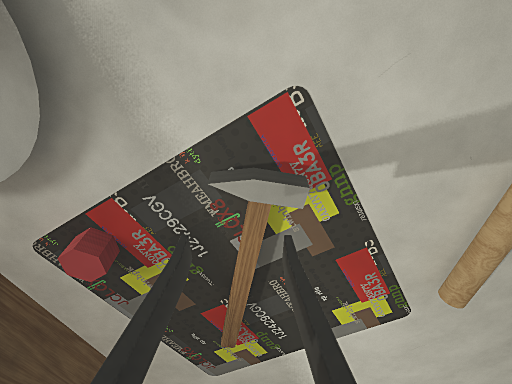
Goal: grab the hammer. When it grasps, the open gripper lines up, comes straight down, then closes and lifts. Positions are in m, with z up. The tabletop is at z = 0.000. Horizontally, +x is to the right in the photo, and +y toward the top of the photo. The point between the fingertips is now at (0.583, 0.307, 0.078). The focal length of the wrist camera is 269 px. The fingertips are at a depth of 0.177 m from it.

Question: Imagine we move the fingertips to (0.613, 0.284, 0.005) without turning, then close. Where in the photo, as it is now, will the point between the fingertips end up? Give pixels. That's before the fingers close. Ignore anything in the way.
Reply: (273, 211)

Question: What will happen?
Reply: It's held firmly, and lifts cleanly.
